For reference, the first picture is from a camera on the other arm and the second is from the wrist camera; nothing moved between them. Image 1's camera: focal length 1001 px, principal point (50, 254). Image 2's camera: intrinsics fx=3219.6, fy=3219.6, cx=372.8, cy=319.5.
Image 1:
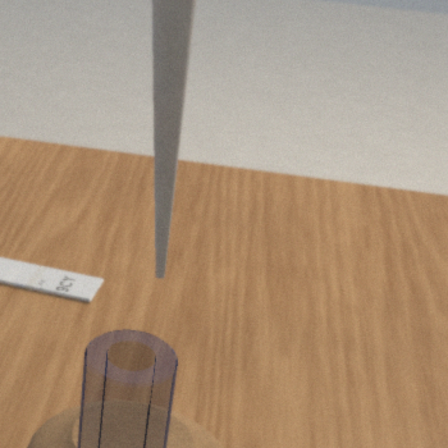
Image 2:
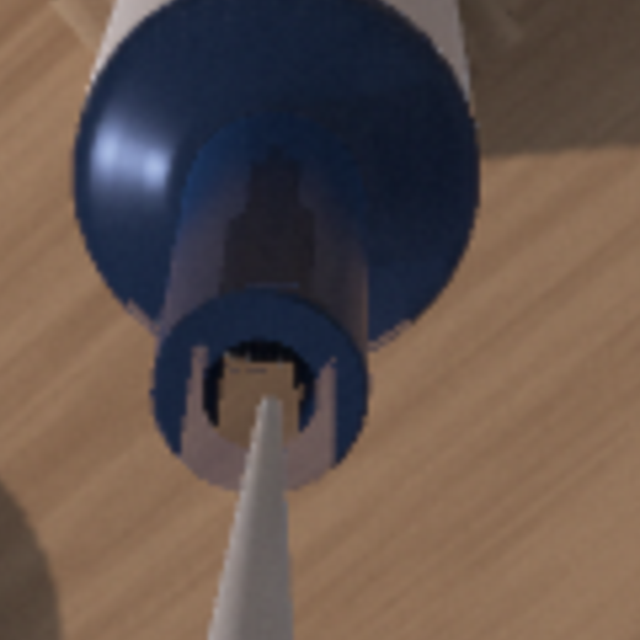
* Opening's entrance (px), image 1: (131, 355)
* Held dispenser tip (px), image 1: (160, 276)
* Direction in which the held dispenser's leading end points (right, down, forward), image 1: [0.00, 0.90, 0.44]
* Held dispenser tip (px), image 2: (270, 405)
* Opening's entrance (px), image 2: (259, 394)
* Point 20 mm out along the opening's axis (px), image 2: (251, 509)
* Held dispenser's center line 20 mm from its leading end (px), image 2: (257, 569)
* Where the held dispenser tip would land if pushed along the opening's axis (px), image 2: (276, 316)
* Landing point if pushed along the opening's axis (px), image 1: (148, 376)
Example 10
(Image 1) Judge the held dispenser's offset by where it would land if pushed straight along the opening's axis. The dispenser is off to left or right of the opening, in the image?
Right
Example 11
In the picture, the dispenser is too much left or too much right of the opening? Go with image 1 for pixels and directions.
Too much right
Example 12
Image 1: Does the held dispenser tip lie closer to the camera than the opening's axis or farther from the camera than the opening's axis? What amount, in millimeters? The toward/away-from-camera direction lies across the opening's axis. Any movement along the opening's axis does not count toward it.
Closer, 4.4 mm
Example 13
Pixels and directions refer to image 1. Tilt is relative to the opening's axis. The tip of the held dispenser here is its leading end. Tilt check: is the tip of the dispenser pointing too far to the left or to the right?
right
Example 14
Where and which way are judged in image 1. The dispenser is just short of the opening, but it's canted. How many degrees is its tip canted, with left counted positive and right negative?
-3.4°
